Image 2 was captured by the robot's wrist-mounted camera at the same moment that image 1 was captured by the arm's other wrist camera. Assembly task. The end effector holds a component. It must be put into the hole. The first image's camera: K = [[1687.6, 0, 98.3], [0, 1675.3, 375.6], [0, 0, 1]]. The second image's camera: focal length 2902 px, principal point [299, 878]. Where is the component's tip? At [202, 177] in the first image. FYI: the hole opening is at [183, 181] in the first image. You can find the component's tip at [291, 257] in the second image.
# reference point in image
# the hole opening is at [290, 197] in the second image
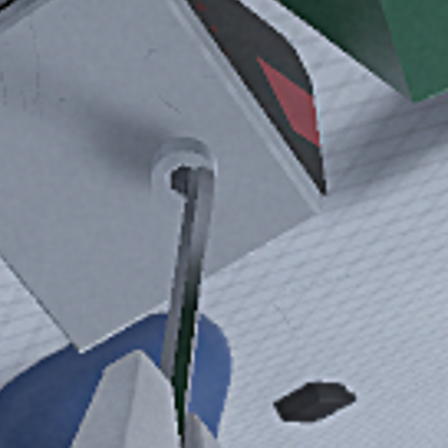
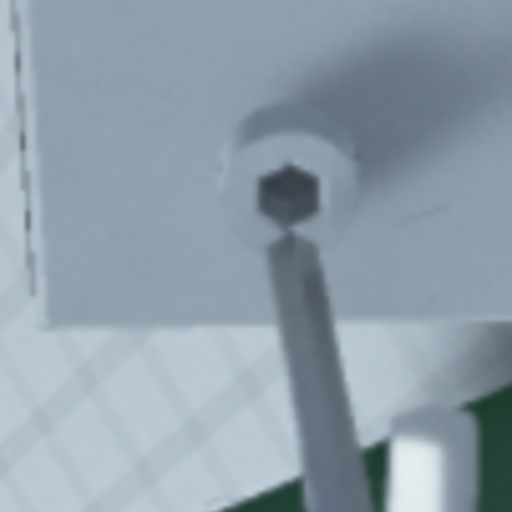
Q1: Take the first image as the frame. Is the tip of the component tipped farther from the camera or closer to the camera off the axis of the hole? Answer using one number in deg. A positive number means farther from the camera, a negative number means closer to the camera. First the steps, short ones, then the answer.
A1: If it were straight, the component would be seen about 25° from end-on
It's seen about 24° from end-on
Its tail end leans 25 - 24 = 1° closer to the camera, so its tip points farther from the camera
So: 1
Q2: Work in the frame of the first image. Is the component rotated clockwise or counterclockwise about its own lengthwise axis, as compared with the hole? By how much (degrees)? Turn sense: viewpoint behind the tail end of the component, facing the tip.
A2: 0°
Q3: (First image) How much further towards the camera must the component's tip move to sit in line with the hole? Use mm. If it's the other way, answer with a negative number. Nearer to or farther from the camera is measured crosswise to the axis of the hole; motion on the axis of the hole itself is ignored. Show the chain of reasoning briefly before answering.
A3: The first image: tip at [202, 177], hole at [183, 181]
The second image: tip at [291, 257], hole at [290, 197]
Let g be the gap along the axis, d the offset away from the first image's camera, and s the offset to the right in the first image
s ≈ 2.5 mm
In the first image it looks -0.5 mm out along the axis: 0.43 g + 0.9 d - 0.01 s = -0.5
In the second image it looks 3.8 mm out along the axis: 0.43 g - 0.57 d + 0.7 s = 3.8
Solving: g = 2.5 mm, d = -1.7 mm
So: -1.7
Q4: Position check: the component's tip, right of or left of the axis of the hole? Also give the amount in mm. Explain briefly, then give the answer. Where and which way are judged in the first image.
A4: Tip at [202, 177], hole at [183, 181]
Gap along the axis ≈ 2.5 mm
Pushed straight in, it lands at [202, 170]
Its miss has a component of 18.3 px right
Scale that way ≈ 7.28 px/mm
Offset = 18.3 / 7.28 = 2.5 mm
So: Right, 2.5 mm
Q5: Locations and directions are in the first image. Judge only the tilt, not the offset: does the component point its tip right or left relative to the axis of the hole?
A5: Right
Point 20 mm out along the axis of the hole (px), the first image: [181, 248]
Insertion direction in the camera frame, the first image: [0.06, -0.53, 0.85]
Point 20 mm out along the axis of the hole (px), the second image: [302, 342]
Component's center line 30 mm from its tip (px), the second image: [333, 476]
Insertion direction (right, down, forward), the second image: [-0.04, -0.62, 0.78]
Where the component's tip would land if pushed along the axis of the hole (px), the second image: [290, 240]
